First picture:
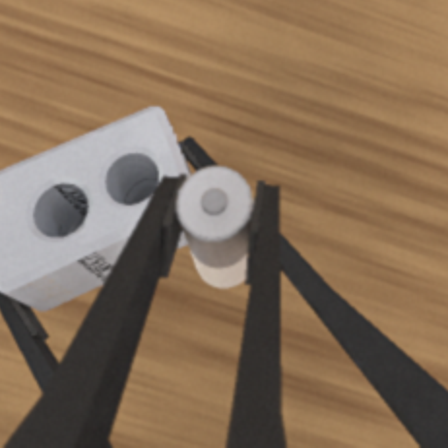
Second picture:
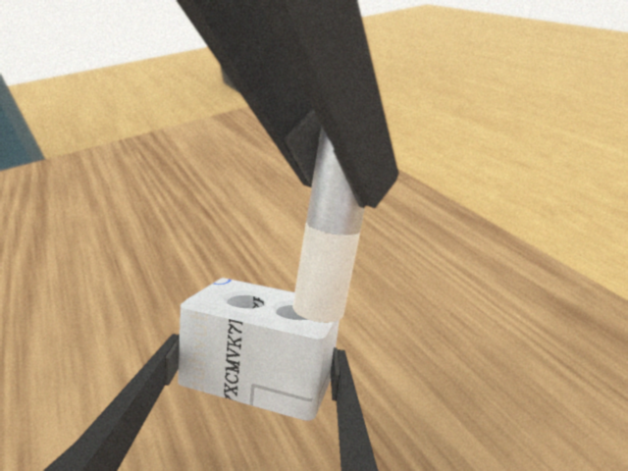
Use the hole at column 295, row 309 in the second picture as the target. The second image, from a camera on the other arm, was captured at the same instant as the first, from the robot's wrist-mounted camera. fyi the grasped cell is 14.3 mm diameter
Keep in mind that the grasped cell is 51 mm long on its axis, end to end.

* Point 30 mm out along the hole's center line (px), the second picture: (304, 233)
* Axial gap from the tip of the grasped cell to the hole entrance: 17.3 mm
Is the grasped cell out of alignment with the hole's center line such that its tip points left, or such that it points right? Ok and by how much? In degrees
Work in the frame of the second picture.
Left, 2.8°
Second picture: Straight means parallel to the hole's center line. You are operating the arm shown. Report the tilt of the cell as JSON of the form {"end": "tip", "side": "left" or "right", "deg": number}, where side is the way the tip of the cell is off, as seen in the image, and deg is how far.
{"end": "tip", "side": "left", "deg": 2.8}
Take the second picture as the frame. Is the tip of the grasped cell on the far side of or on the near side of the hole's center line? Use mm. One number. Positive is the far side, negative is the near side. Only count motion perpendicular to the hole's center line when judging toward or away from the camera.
-38.1
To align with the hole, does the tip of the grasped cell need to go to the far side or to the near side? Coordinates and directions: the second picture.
Far side
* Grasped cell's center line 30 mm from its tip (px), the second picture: (336, 205)
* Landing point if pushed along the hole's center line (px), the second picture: (311, 366)
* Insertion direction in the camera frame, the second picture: [-0.11, 0.97, 0.23]
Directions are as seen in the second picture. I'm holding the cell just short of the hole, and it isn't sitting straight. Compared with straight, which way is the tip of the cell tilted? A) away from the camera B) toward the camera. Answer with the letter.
A
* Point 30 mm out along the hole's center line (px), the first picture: (105, 140)
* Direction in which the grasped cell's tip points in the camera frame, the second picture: [-0.16, 0.95, 0.27]
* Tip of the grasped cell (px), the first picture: (225, 257)
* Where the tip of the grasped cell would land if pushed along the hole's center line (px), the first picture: (232, 271)
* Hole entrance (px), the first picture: (131, 177)
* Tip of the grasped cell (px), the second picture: (318, 310)
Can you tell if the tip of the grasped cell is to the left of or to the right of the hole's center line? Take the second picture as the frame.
Right
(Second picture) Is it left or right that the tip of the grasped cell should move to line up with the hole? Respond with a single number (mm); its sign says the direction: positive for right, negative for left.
-7.1
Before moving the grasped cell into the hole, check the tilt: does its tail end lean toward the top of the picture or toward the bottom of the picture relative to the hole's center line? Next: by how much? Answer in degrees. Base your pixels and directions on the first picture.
Down, 0.4°
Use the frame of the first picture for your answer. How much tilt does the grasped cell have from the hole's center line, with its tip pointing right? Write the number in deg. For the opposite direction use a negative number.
-4.0
